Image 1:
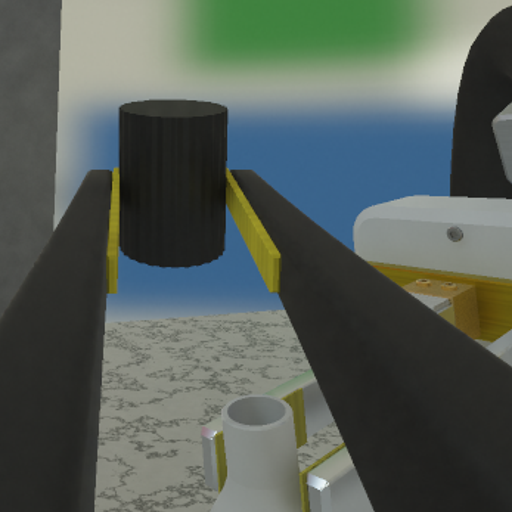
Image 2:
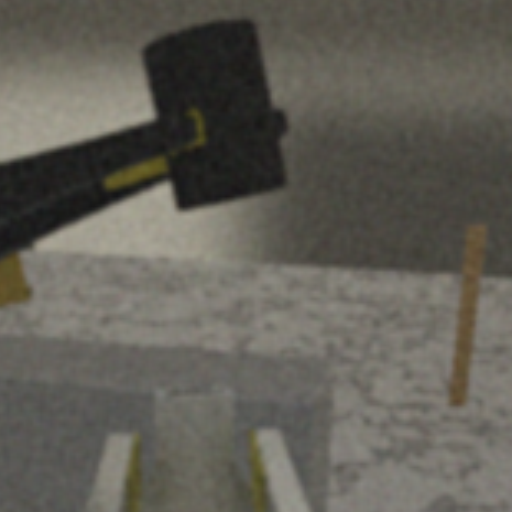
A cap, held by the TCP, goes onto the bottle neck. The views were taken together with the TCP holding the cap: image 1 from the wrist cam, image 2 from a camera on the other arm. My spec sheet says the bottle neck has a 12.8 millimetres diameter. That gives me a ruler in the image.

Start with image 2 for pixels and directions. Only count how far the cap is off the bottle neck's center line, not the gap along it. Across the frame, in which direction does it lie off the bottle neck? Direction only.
right

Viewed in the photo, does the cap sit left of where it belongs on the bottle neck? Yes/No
No

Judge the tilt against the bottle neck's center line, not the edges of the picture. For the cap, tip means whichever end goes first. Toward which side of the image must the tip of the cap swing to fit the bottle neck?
Left

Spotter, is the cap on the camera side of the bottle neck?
No
